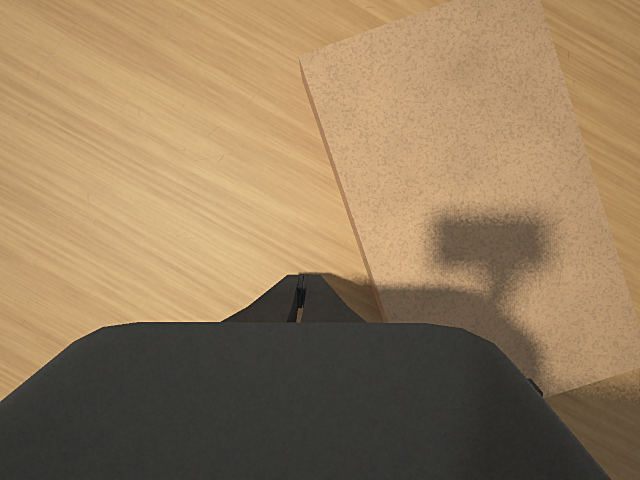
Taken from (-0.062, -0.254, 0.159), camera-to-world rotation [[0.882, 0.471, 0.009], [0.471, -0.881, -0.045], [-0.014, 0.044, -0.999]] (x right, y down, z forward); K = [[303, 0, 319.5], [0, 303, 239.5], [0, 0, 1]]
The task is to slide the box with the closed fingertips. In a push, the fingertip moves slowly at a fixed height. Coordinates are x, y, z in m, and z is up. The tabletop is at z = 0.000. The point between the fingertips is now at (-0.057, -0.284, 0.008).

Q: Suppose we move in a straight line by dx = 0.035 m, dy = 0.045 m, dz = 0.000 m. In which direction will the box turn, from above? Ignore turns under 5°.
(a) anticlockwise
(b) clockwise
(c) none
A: c

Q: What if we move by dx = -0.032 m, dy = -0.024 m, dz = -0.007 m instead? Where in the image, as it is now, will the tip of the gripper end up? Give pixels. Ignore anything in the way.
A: (230, 291)

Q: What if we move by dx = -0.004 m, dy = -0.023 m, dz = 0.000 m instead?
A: (275, 320)
